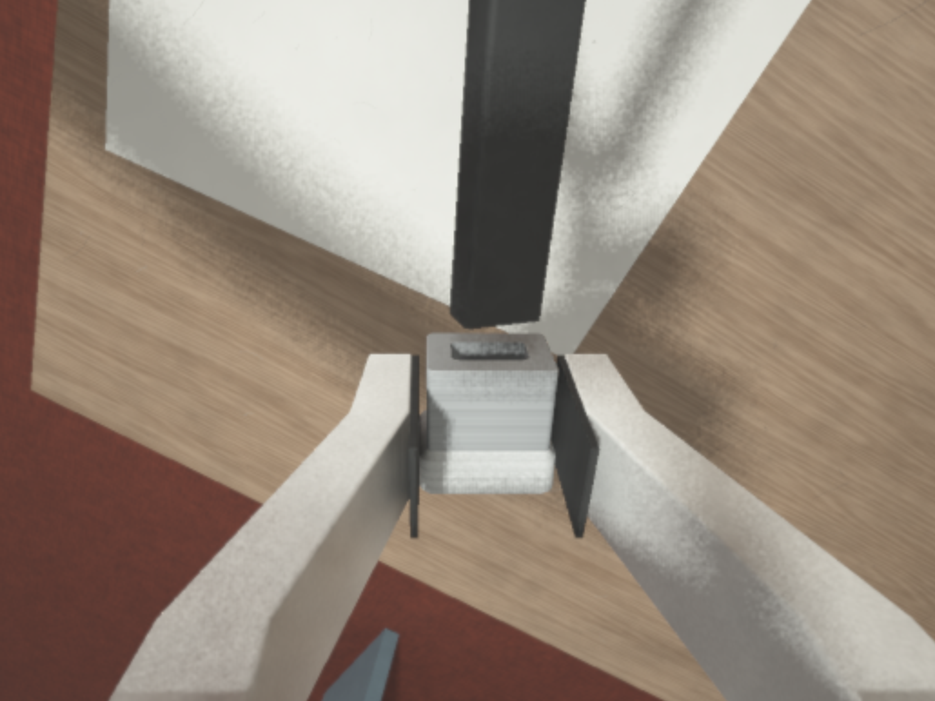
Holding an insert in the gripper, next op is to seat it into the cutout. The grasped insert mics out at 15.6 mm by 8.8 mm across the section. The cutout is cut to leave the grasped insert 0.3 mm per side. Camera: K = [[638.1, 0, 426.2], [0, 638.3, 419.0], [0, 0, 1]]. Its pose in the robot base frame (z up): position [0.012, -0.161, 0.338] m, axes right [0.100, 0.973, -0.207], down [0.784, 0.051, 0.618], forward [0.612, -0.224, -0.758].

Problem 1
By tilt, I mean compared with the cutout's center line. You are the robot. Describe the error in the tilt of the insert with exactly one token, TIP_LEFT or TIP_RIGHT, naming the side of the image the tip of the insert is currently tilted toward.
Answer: TIP_LEFT
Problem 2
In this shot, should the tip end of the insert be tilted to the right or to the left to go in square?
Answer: It should be tilted to the right.
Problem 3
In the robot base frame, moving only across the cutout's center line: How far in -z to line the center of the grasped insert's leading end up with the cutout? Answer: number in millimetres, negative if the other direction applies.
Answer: 10.5
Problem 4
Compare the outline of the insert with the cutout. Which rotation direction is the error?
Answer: Counterclockwise
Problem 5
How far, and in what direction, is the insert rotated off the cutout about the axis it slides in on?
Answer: 20 degrees counterclockwise
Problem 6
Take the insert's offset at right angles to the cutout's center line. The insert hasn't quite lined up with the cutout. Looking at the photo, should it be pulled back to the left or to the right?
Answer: It should be pulled back to the left.
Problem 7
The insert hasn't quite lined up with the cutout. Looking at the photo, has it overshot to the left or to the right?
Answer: It has overshot to the right.
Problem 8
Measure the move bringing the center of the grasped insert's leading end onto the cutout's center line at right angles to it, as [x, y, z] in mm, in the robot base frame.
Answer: [1.5, -1.9, -10.5]
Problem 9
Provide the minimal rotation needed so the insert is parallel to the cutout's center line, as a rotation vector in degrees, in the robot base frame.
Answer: [-1, -1, 3]
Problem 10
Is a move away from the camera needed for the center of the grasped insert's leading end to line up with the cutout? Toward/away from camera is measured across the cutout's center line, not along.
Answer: Yes
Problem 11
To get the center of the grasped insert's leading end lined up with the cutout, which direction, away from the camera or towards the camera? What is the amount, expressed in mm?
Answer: Away, 10.8 mm
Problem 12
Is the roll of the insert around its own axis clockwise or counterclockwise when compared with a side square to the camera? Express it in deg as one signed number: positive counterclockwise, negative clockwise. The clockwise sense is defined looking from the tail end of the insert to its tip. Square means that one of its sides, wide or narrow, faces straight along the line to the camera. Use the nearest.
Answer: 28
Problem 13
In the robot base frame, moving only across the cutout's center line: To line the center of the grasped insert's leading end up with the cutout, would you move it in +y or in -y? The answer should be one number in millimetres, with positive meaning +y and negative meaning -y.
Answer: -1.9
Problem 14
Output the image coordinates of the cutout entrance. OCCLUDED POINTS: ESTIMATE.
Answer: [489, 350]
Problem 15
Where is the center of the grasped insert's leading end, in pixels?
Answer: [494, 316]
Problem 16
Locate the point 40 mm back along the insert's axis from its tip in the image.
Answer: [519, 75]
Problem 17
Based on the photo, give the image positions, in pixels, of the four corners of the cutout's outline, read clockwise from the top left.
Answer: [450, 342], [524, 342], [530, 360], [451, 360]
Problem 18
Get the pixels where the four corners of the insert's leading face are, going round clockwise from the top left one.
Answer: [447, 311], [520, 303], [542, 321], [465, 330]
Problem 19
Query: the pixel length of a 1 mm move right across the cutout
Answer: 4.7
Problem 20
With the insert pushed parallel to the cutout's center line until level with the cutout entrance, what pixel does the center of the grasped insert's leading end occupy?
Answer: [491, 373]
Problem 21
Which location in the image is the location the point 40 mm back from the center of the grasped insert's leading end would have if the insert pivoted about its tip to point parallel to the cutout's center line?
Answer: [508, 74]
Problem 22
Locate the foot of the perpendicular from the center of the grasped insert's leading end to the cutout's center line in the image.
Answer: [491, 296]
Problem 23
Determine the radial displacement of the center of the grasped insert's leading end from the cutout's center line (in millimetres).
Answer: 10.8 mm
